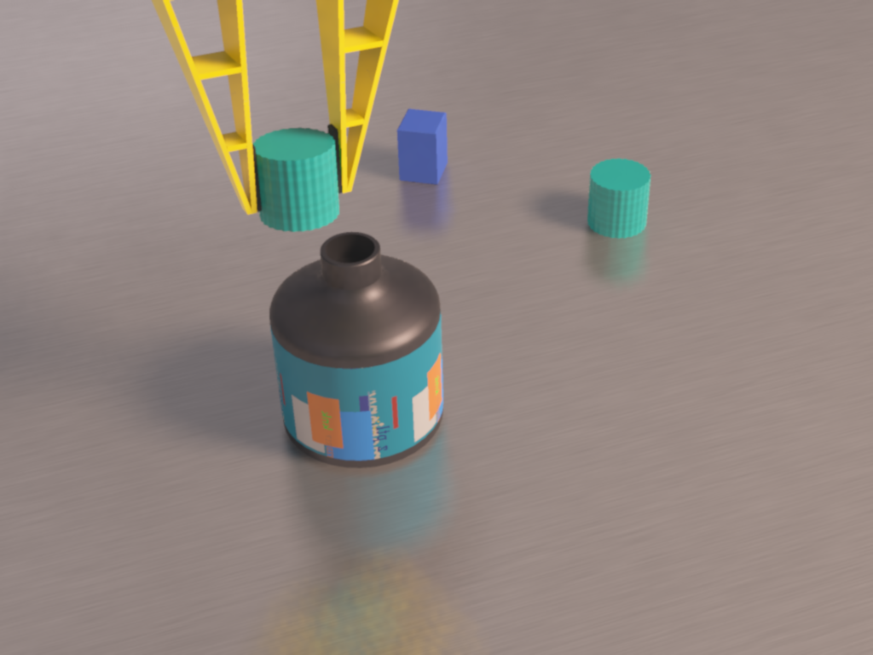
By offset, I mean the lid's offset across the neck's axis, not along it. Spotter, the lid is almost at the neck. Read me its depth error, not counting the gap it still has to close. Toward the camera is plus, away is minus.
+2.5 mm
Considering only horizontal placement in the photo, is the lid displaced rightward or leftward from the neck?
It's displaced leftward.
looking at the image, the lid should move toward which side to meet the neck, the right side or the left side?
the right side
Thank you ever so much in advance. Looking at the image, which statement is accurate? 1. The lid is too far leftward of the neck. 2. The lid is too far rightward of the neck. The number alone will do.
1
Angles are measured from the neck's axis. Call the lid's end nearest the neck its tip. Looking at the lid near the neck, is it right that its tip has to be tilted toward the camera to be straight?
No
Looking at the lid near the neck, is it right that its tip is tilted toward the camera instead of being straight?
Yes
